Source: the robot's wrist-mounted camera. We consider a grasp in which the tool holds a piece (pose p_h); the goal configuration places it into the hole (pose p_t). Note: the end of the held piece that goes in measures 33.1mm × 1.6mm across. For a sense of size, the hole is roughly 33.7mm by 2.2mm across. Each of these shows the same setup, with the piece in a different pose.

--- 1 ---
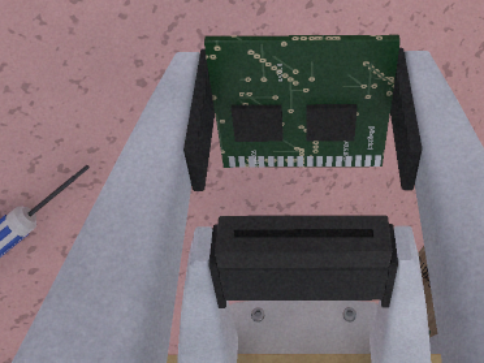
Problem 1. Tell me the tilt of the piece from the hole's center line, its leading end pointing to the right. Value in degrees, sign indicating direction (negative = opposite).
0
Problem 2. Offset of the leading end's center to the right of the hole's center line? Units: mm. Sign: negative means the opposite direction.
0
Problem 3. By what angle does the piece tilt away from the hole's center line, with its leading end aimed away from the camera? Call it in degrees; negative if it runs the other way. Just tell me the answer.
0
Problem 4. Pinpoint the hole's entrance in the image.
(303, 233)

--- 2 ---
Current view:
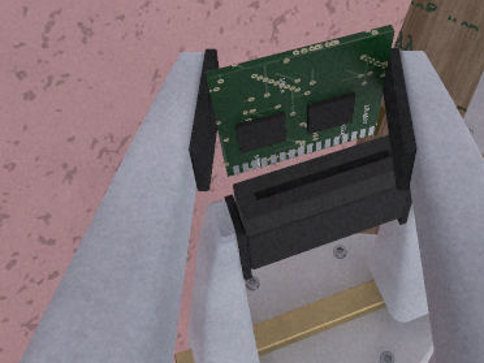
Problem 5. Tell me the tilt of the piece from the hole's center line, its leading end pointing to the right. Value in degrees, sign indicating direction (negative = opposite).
0
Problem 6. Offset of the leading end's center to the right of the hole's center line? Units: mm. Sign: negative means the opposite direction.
-5
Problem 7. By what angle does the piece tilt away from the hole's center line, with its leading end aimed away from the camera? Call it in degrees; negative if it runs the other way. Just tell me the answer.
+6
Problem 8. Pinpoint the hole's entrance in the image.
(324, 174)

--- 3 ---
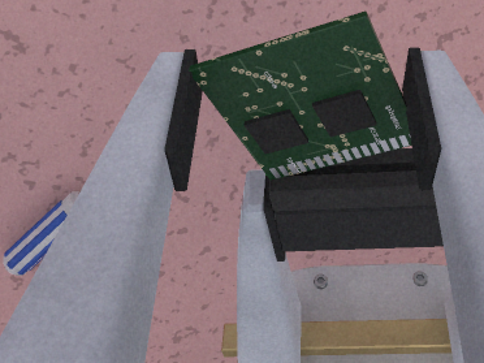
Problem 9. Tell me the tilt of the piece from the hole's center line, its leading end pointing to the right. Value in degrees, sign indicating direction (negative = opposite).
+17
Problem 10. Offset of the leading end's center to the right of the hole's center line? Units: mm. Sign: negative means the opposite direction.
-5
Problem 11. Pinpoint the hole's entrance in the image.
(366, 168)

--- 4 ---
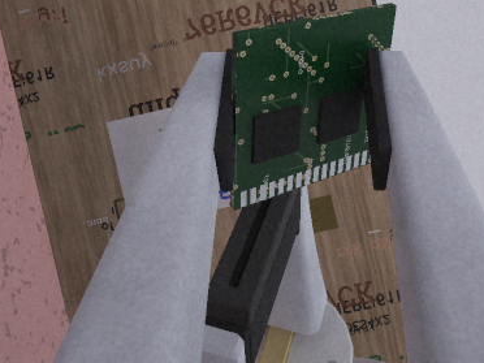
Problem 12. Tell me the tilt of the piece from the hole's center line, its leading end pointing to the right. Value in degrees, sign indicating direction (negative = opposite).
-3
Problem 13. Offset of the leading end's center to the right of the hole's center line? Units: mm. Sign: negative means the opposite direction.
+11
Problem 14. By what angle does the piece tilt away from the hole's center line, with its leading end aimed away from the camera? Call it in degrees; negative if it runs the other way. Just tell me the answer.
-11
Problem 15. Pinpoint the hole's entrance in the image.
(257, 224)

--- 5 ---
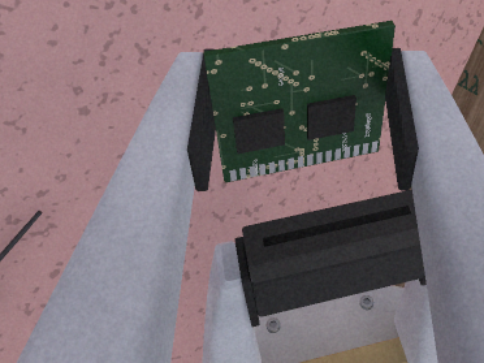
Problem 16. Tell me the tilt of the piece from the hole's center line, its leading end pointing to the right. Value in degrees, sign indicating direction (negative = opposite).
-2
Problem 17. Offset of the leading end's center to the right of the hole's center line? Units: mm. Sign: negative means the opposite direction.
-7
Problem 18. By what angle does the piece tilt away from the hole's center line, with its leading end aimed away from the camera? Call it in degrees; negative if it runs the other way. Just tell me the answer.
0
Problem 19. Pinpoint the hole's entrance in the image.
(337, 225)

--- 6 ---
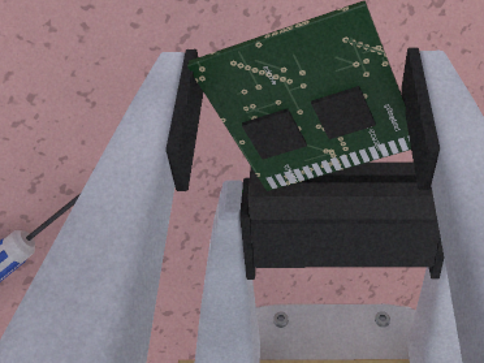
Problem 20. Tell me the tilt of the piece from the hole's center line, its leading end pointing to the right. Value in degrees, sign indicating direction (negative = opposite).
+21
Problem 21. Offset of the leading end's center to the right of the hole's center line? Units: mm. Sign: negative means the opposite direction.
-1
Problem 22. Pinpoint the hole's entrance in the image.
(346, 178)

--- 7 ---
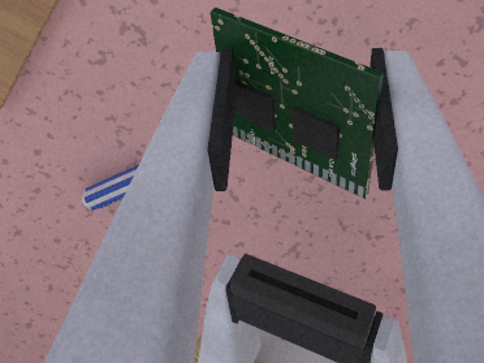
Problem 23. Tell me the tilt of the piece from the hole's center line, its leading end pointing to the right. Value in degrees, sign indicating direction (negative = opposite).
0
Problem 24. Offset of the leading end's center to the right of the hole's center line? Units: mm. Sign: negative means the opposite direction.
-1
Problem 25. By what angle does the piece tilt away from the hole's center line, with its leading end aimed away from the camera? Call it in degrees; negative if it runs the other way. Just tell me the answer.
+1
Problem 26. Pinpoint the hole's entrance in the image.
(301, 293)

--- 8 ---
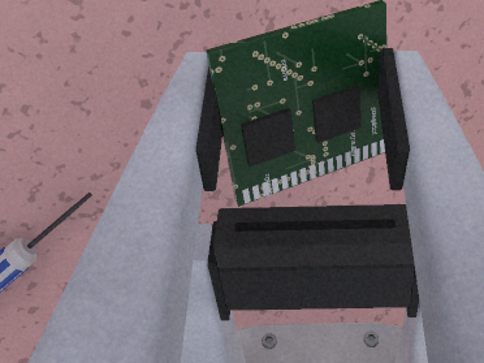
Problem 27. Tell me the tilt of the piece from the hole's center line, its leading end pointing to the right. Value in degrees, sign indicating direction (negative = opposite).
+2
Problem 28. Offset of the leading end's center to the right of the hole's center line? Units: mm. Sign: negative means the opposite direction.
0
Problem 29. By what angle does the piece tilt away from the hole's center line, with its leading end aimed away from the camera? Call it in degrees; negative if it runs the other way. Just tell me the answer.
-6
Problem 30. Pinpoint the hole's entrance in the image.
(314, 225)
